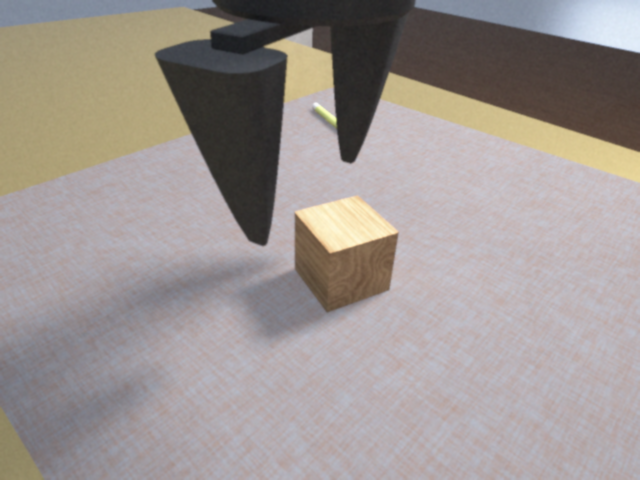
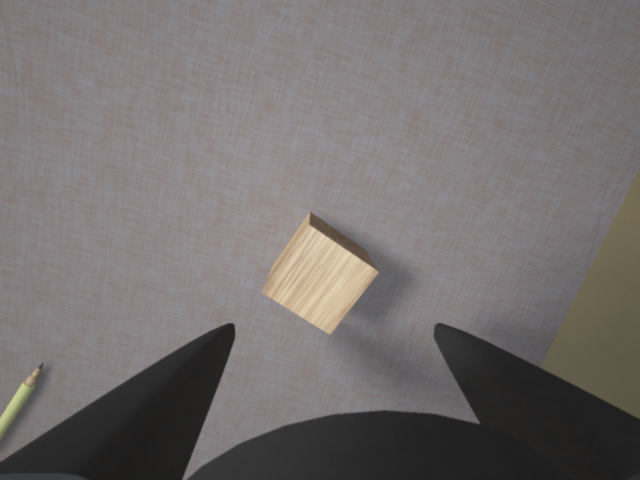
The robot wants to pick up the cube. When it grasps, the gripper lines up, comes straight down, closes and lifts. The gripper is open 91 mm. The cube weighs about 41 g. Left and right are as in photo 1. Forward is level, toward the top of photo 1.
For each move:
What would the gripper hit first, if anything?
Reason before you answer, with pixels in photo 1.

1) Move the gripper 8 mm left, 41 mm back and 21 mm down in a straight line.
Path of the gripper's tip: [309, 197] to [289, 277]
Height above the table: 54 mm to 33 mm
After 30 mm, a finger hits the cube at [343, 205].
Answer: The cube
